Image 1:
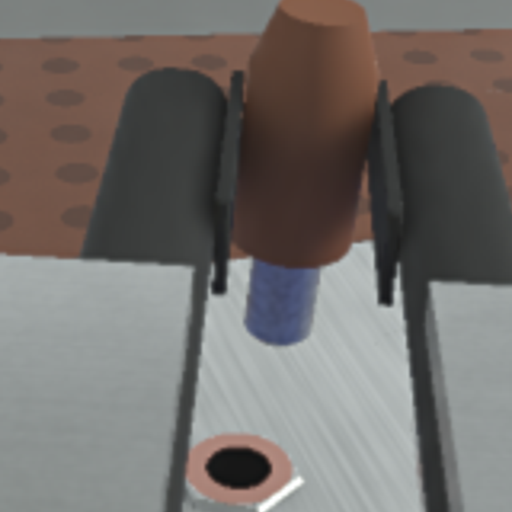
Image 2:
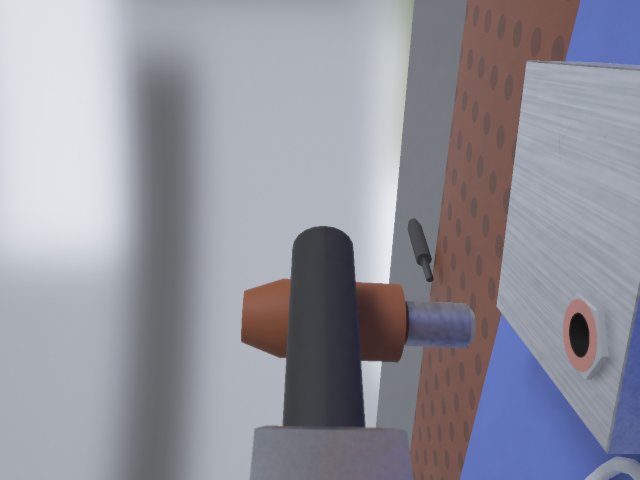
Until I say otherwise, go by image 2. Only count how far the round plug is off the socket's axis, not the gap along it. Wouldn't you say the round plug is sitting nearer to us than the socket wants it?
Yes
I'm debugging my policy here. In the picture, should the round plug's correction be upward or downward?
Downward
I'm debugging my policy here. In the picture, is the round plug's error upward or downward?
Upward
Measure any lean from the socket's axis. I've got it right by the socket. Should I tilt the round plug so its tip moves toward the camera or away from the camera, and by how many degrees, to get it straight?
Tip toward the camera, 2°
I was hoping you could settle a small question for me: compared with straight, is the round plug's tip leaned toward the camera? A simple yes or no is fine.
No
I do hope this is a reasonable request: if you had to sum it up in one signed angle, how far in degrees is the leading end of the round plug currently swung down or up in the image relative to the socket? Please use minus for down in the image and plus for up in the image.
-2°
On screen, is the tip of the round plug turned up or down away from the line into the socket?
down
